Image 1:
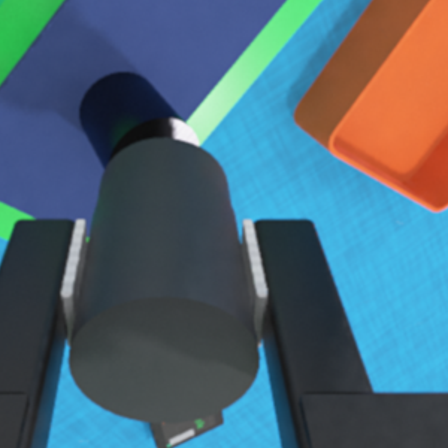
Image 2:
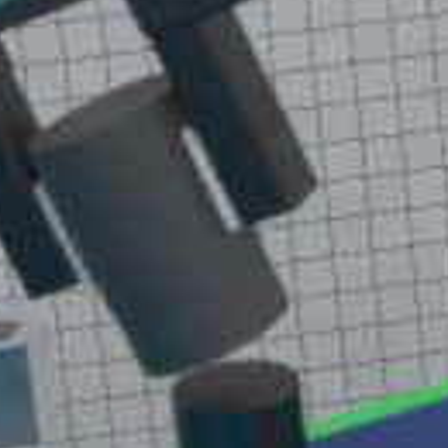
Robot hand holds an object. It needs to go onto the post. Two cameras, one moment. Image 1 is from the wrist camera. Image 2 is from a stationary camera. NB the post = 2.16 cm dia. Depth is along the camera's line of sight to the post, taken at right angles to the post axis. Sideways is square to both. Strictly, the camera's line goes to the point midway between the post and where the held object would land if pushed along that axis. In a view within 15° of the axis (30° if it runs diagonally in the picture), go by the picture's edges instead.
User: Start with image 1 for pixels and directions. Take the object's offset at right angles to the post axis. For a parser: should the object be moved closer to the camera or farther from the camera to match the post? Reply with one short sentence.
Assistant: It should be moved closer to the camera.
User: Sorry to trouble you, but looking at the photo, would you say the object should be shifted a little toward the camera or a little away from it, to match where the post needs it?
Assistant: toward
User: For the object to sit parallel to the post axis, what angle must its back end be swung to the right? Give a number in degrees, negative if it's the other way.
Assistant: 19
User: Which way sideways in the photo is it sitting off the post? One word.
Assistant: left
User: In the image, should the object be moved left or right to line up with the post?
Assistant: Right
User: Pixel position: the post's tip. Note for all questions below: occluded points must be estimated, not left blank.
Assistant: (155, 161)
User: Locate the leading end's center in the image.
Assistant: (164, 192)
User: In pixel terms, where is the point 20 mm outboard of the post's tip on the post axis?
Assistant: (190, 212)
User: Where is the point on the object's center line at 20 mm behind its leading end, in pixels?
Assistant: (164, 258)
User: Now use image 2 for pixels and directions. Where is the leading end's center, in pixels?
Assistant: (217, 337)
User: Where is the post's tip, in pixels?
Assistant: (235, 386)
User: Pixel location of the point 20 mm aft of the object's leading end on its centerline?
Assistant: (163, 230)
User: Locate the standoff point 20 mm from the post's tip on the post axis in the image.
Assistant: (222, 274)
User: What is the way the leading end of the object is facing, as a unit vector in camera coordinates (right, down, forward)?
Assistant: [0.41, 0.88, 0.22]
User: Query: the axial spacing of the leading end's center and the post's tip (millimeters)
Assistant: 9
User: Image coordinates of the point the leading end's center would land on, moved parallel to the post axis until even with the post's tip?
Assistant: (223, 389)
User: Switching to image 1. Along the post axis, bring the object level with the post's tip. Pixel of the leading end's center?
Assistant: (149, 169)
